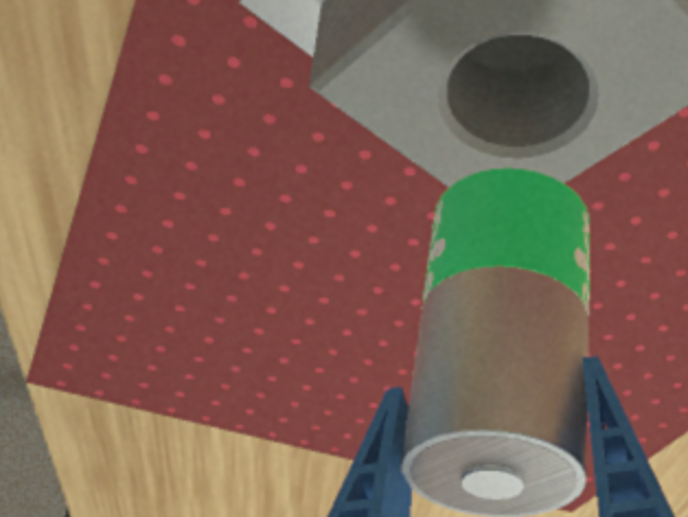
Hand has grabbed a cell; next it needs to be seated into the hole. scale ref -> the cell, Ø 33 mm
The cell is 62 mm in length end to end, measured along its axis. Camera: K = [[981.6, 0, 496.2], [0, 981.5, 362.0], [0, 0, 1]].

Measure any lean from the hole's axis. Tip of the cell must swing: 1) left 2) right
1

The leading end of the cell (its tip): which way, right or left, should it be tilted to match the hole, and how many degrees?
Left, 4°

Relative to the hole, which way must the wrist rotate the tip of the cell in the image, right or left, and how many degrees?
Left, 4 degrees

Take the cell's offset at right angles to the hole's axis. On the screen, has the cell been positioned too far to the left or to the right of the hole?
It has been positioned too far to the left.

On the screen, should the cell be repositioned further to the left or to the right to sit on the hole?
It should be repositioned further to the right.

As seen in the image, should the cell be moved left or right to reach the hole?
Right
